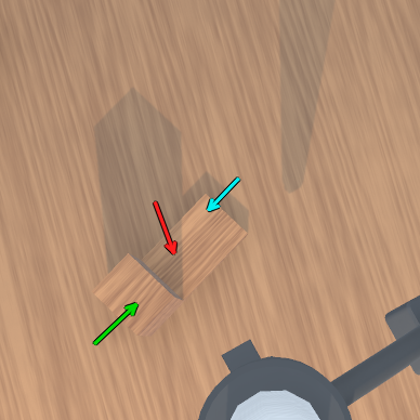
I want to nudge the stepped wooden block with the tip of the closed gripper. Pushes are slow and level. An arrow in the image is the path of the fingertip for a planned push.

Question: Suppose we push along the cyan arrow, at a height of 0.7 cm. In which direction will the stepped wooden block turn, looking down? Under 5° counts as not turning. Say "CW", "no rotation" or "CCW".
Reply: no rotation
